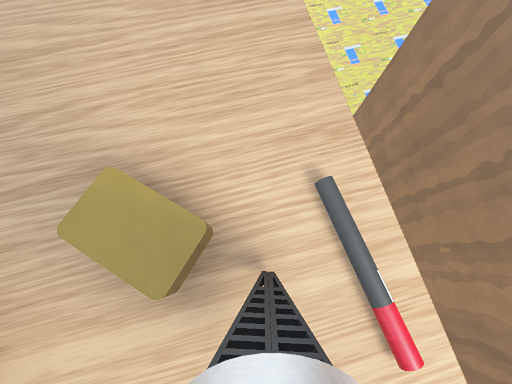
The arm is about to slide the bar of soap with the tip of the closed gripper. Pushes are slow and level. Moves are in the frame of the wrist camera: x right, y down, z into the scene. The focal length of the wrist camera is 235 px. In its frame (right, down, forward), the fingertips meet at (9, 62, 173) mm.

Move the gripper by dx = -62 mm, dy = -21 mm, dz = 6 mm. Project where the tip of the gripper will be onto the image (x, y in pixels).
(186, 246)

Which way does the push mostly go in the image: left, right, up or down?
left

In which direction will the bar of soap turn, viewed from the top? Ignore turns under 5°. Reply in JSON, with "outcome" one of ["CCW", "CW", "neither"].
{"outcome": "neither"}

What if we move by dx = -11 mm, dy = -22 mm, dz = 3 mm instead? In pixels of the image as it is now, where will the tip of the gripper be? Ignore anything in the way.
(253, 245)

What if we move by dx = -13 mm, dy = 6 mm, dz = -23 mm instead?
(250, 298)

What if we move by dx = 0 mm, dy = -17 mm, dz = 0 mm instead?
(267, 252)

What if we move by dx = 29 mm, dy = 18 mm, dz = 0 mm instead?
(306, 300)
